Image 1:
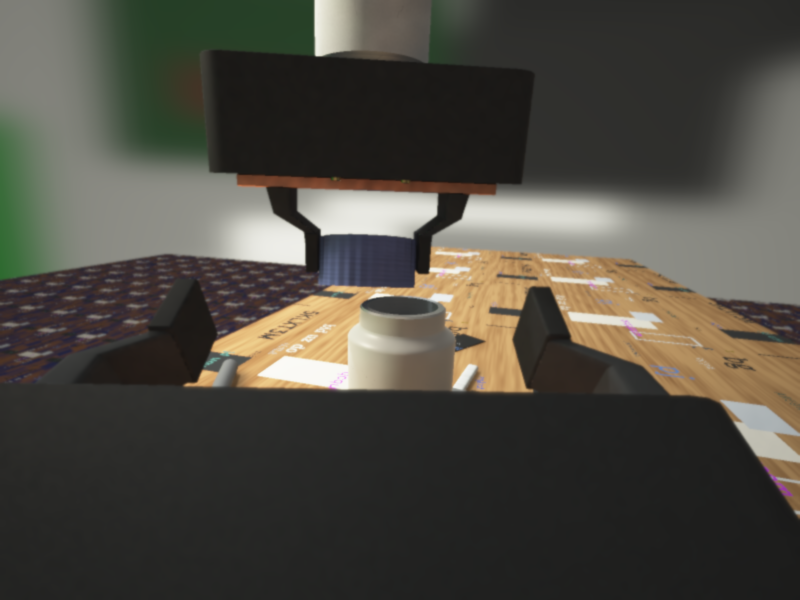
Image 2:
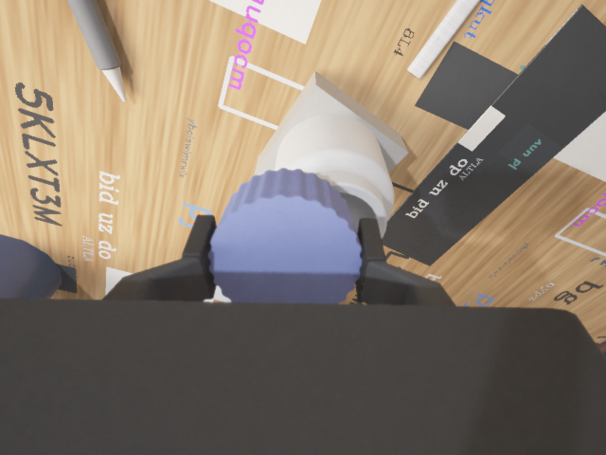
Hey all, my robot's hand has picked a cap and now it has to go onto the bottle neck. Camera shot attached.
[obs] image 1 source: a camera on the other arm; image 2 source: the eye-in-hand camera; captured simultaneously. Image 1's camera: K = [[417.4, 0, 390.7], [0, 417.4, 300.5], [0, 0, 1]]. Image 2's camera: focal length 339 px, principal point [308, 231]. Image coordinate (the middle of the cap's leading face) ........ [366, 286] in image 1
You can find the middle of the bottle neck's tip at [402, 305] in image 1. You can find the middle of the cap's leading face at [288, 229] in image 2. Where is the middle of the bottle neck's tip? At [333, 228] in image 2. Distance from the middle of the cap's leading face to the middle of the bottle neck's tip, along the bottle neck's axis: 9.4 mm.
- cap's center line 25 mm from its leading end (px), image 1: [368, 241]
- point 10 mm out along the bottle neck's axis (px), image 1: [403, 287]
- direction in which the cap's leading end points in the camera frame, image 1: [-0.03, 1.00, 0.05]
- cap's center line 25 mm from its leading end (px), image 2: [286, 263]
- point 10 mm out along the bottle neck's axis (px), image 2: [335, 243]
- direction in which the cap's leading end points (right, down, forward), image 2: [-0.02, -0.49, 0.87]
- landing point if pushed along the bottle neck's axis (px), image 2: [289, 215]
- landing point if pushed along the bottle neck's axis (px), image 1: [366, 302]
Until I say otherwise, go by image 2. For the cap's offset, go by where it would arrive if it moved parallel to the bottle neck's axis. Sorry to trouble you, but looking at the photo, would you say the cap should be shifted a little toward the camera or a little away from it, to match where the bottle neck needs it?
away
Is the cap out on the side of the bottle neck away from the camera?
No
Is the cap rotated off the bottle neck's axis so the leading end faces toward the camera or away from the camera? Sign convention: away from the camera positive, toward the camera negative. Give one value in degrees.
11
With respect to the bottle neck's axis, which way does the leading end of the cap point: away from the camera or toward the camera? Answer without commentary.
away
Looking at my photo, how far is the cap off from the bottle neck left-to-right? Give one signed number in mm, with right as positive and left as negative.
-20.0 mm
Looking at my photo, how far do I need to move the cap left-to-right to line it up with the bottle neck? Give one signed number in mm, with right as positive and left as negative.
+20.0 mm
